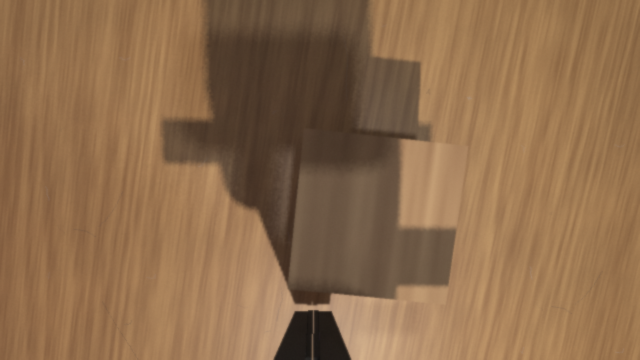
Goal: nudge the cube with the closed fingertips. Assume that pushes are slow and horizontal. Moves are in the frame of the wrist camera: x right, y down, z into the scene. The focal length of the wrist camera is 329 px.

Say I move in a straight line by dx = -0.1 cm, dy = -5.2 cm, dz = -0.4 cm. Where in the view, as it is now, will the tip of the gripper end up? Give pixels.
[311, 196]

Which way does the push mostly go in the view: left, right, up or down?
up

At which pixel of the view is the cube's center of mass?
[364, 205]

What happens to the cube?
It slides, and turns clockwise by about 25° (seen from above).
